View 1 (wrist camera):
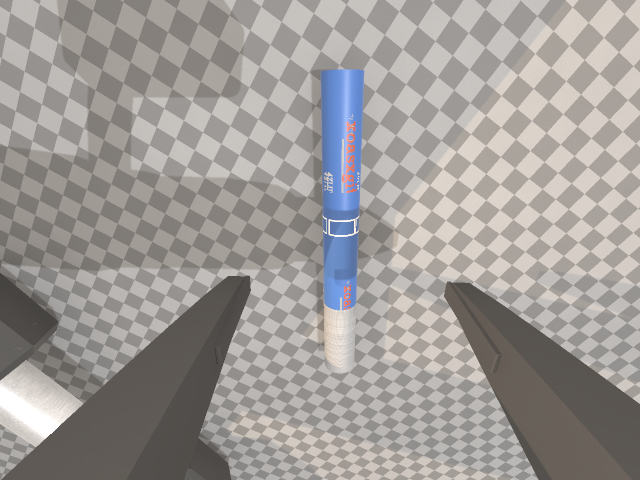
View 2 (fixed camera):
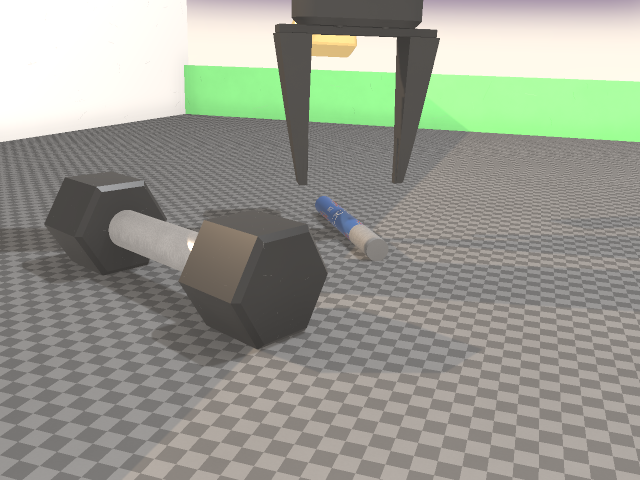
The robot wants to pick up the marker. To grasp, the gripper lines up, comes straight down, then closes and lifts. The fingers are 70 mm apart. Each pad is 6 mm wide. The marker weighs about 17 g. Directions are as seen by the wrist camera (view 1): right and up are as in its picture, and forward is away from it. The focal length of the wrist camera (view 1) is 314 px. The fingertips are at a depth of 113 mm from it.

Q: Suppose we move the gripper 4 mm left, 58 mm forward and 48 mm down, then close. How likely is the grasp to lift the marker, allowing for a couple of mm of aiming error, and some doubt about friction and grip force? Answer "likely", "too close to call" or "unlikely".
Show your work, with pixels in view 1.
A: Open fingertips: (265, 356) and (394, 360)
Their height above the table: 8 mm
Way in: clear.
The fingers overlap it by 9 mm from their tips.
Width at the pads: 15 mm
Once gripped, the pads press on it head-on.
Weight: about 17 g
Center of mass: (340, 246), 68 mm horizontally from the middle of where it's gripped
The pads can hold that.
Answer: likely
